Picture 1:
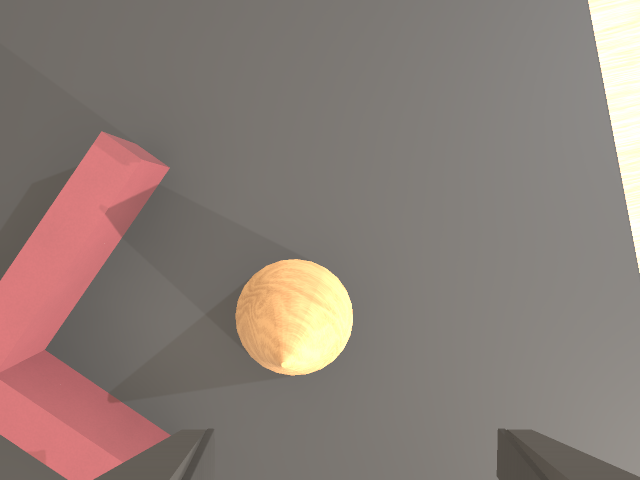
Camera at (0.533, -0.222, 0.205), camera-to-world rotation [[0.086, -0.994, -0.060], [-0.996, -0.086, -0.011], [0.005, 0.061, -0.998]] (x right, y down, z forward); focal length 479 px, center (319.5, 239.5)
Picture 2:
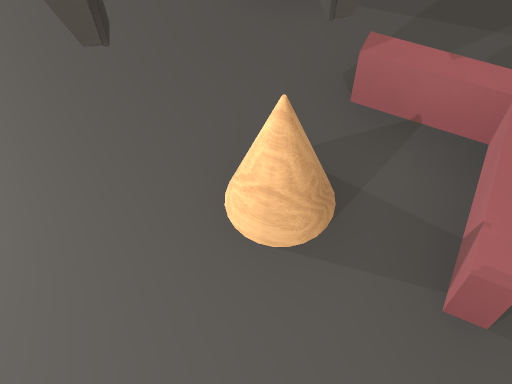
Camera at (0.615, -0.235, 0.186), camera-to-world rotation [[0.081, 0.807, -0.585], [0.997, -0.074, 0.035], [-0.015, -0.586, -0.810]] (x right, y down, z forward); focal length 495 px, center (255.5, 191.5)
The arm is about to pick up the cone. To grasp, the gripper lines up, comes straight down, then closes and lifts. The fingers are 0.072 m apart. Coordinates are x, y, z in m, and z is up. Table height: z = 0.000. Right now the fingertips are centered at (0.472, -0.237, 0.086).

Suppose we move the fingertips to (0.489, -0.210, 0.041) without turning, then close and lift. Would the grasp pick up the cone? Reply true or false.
true
